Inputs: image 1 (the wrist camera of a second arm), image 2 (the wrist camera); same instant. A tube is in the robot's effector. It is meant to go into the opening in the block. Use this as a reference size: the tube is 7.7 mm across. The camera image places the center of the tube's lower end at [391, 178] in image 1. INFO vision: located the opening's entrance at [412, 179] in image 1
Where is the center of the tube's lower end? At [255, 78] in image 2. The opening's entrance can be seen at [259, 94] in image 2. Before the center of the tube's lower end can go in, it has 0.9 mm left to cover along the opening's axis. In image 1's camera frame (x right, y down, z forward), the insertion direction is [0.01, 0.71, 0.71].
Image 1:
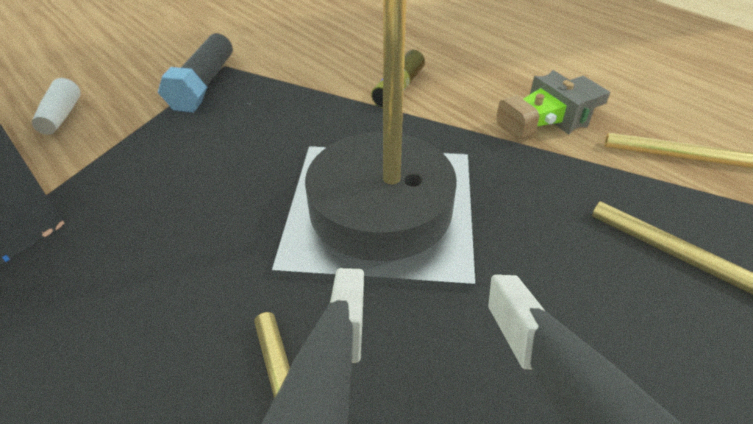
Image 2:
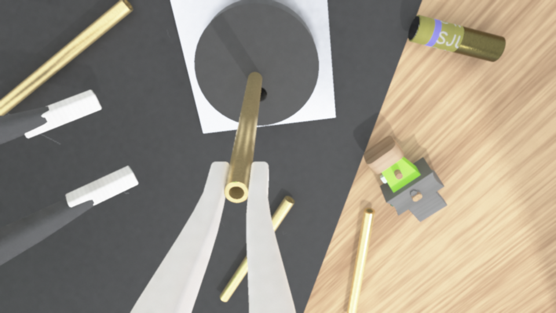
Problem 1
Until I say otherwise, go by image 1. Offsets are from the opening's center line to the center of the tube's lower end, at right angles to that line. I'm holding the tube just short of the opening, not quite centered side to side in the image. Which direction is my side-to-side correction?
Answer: Rightward.

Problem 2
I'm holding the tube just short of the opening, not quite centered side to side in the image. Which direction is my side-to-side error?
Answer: Leftward.

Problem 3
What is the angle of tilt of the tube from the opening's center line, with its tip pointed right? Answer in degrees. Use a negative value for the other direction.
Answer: 0

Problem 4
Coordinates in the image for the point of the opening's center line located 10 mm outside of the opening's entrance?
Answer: [413, 162]

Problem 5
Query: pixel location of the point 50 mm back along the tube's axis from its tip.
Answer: [393, 75]

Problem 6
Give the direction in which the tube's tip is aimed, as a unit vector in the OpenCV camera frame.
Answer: [0.01, 0.71, 0.71]

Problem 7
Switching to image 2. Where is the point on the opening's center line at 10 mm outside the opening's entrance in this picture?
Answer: [258, 100]

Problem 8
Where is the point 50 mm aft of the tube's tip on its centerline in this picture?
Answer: [249, 115]

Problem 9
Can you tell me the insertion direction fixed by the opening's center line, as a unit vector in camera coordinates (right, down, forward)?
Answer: [0.00, -0.48, 0.88]

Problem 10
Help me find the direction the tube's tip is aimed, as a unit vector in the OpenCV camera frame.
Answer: [0.00, -0.48, 0.88]

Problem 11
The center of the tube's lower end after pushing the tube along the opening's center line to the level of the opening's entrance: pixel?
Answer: [255, 78]

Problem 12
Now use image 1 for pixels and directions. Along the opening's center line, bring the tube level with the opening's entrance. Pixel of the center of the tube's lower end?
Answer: [391, 179]

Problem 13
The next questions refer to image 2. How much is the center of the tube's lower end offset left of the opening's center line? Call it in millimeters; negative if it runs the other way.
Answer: 3.4

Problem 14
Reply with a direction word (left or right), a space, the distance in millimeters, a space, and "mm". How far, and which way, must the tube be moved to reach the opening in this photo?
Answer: right 3.4 mm
